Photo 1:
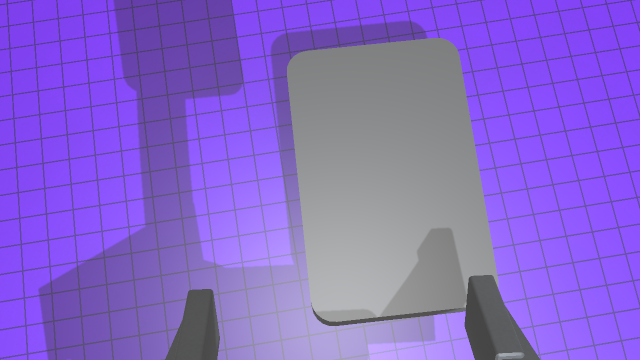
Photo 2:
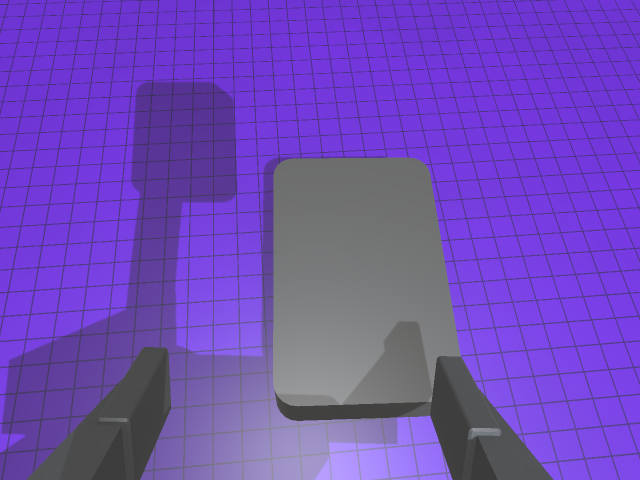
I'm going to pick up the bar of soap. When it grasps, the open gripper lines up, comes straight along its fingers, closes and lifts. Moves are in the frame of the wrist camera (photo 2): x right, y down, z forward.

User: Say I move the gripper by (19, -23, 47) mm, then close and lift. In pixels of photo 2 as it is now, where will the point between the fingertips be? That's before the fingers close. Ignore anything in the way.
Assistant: (362, 280)

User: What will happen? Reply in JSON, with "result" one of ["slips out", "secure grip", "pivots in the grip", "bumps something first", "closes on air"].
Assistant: {"result": "secure grip"}

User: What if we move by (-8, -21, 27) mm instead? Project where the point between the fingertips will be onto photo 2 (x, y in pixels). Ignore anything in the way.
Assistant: (279, 292)
